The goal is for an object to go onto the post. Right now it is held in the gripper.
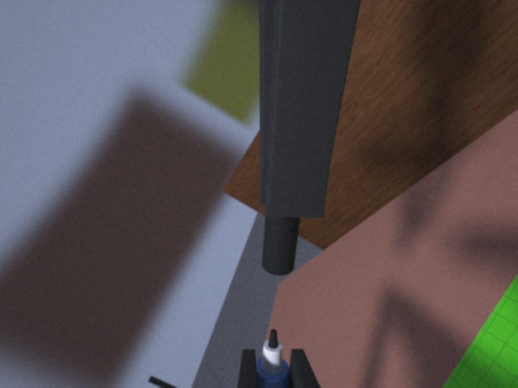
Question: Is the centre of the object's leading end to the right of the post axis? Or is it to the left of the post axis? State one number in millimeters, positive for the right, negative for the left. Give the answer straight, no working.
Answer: 0

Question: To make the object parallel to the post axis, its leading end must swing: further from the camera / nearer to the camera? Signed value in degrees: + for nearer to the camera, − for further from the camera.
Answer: 16

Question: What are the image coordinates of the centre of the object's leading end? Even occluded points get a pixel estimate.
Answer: (277, 265)

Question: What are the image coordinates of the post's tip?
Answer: (273, 331)

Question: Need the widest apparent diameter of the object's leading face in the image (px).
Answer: 32

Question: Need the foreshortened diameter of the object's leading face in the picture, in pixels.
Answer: 20

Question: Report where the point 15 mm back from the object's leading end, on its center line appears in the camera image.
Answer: (280, 235)

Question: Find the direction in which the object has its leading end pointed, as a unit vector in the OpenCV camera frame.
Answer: [-0.06, 0.92, 0.38]

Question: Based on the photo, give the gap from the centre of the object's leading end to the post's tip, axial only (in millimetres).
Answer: 31

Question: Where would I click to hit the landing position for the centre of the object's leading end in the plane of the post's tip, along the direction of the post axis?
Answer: (273, 331)

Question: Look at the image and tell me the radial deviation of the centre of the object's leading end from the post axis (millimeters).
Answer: 0
